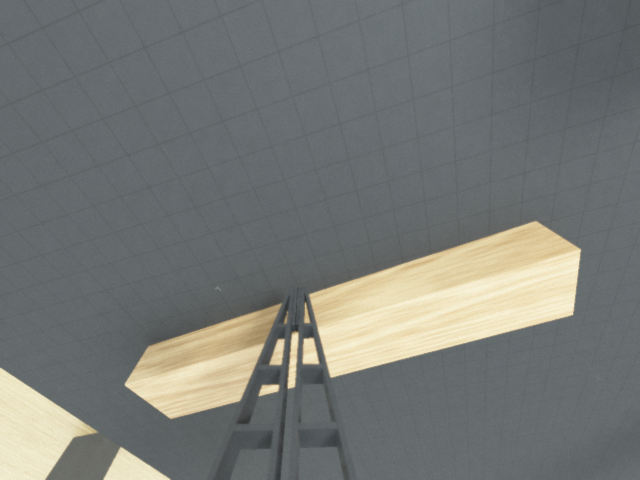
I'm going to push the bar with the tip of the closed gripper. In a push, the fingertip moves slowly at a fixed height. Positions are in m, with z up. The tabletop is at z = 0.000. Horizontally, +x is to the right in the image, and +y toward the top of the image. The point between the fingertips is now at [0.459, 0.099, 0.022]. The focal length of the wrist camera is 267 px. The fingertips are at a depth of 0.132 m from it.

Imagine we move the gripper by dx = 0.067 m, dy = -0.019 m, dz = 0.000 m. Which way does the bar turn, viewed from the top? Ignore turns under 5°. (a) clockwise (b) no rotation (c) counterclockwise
a

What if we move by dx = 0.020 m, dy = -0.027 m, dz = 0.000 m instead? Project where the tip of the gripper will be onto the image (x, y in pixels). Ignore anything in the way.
[336, 327]

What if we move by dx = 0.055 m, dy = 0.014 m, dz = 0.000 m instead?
[413, 266]
